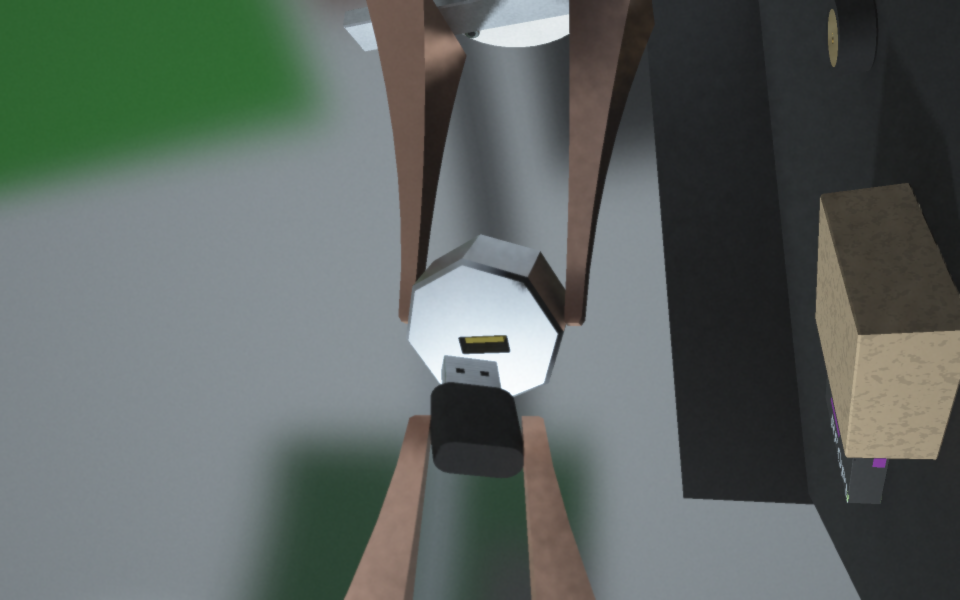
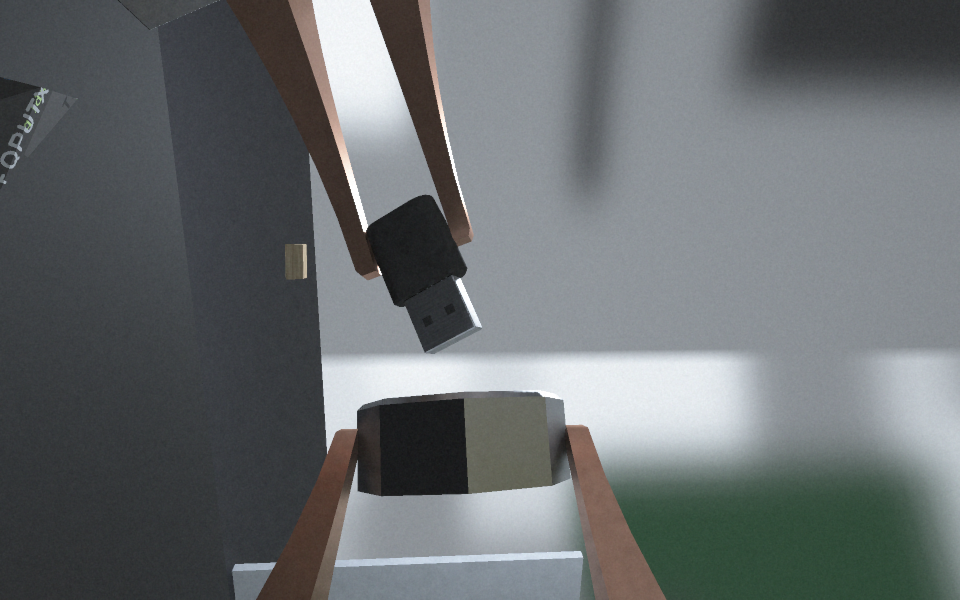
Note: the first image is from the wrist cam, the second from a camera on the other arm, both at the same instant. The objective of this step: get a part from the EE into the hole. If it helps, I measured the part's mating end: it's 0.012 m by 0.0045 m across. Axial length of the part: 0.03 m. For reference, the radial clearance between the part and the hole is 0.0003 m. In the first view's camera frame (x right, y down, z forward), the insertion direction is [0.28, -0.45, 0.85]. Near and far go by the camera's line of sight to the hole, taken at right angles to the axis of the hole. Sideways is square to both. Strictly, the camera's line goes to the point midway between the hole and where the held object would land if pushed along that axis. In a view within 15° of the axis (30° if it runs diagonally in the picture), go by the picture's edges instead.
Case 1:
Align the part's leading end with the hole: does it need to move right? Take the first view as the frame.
Yes

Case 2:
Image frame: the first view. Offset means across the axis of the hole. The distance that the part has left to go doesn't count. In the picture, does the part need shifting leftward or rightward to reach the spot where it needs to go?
It needs shifting rightward.

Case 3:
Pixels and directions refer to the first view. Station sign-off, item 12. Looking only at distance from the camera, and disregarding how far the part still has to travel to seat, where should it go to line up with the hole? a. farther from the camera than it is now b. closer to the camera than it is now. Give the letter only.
a

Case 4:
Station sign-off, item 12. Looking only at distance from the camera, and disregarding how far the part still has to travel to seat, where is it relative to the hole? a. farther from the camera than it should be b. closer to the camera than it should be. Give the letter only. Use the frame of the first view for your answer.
b

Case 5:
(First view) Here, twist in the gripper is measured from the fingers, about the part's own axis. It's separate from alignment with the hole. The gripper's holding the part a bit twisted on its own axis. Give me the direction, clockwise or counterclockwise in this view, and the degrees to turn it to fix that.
Counterclockwise, 12°

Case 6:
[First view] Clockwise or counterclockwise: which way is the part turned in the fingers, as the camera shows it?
clockwise

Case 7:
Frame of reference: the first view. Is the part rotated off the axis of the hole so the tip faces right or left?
Left

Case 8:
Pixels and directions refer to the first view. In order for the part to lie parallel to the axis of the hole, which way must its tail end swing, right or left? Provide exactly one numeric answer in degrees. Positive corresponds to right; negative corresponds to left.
-18

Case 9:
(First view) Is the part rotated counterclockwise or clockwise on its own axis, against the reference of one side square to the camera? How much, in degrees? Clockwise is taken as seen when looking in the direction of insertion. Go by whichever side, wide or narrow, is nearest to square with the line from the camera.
16 deg clockwise

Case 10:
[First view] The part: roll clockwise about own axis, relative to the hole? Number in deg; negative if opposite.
24

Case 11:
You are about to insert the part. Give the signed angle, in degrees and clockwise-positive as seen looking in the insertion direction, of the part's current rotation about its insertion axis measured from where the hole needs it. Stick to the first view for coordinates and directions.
+24°

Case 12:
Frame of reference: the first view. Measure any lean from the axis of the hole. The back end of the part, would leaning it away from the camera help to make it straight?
Yes

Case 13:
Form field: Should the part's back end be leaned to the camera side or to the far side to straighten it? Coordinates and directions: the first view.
The back end should be leaned 9° to the far side.
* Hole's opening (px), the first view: (484, 344)
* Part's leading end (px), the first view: (468, 365)
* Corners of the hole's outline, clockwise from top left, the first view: (457, 336), (507, 334), (511, 352), (462, 354)
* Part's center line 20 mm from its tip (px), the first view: (475, 424)
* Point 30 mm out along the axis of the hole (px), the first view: (443, 424)
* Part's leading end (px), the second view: (454, 341)
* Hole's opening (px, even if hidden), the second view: (457, 400)
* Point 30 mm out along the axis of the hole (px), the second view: (450, 256)
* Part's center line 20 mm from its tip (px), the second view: (417, 255)
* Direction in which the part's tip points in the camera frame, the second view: [0.40, 0.88, -0.26]
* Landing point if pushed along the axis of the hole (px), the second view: (456, 399)
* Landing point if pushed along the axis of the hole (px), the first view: (483, 339)
